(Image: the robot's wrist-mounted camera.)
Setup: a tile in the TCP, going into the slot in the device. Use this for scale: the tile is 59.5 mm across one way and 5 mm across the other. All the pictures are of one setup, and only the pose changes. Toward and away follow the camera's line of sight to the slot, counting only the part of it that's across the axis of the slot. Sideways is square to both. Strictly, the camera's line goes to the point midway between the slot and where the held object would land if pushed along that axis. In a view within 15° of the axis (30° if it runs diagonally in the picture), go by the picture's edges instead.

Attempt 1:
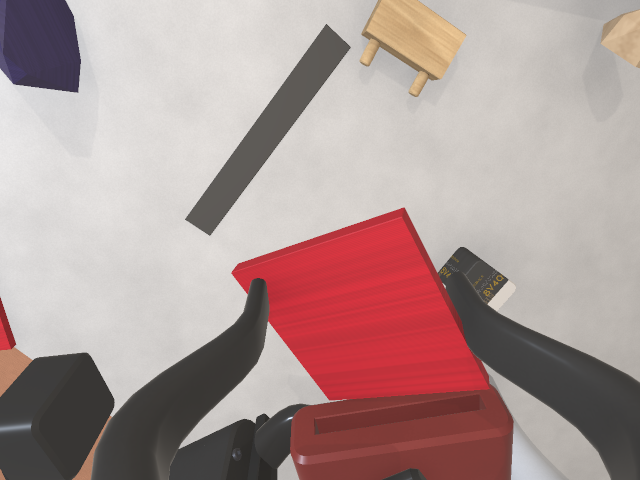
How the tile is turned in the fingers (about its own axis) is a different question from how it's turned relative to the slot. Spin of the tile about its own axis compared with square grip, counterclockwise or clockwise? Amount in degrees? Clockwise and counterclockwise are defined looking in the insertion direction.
21° clockwise
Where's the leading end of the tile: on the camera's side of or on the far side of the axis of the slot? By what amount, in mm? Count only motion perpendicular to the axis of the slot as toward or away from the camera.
2 mm to the far side
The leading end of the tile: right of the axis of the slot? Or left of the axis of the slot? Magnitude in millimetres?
2 mm right
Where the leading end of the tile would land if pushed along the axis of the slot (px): (404, 408)
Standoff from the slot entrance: 10 mm

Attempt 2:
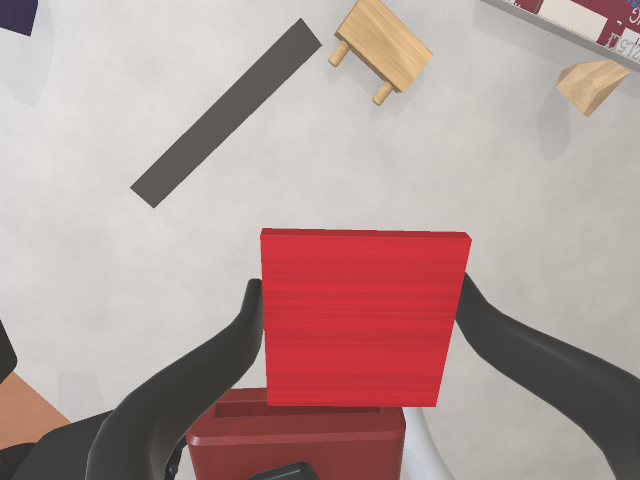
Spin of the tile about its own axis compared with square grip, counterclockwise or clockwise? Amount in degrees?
1° clockwise
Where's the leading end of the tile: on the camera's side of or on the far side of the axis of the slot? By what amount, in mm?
1 mm to the camera's side
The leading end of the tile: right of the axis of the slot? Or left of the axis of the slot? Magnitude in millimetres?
19 mm right
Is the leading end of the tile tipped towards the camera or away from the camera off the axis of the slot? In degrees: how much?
1° towards
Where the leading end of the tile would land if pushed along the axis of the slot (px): (351, 408)
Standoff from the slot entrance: 4 mm

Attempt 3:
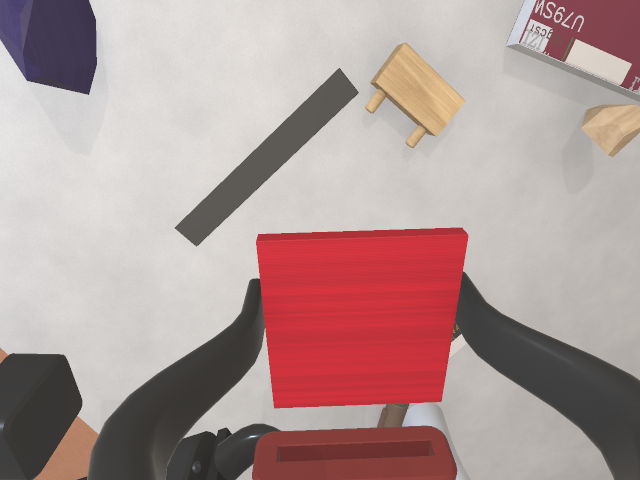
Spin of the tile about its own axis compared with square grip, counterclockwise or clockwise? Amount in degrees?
0°
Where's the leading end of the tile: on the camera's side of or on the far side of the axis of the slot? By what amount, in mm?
0 mm
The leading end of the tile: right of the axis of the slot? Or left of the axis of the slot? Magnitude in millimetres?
0 mm
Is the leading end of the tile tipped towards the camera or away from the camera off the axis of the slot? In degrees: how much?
0°
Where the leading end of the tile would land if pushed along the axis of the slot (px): (355, 450)
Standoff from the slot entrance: 28 mm

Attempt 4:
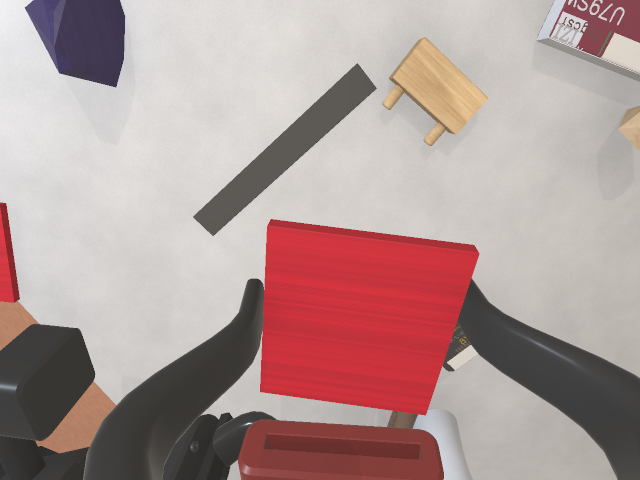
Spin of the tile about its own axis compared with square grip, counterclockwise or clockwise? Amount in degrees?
6° clockwise
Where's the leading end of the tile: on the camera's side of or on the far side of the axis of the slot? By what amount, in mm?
0 mm
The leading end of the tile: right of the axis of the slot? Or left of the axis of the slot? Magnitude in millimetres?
0 mm
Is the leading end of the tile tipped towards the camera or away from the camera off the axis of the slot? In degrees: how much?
0°
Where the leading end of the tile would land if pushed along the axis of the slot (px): (342, 445)
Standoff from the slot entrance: 26 mm

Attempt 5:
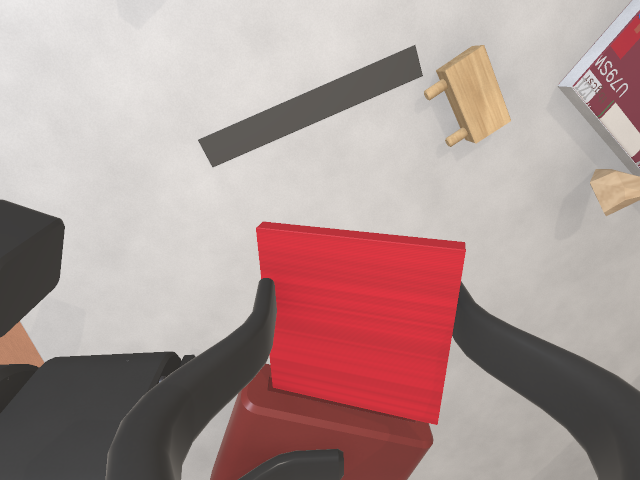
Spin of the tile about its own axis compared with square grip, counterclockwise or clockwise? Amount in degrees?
18° clockwise
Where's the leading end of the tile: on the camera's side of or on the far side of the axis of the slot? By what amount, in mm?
9 mm to the camera's side
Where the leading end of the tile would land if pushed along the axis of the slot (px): (341, 418)
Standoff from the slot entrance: 10 mm
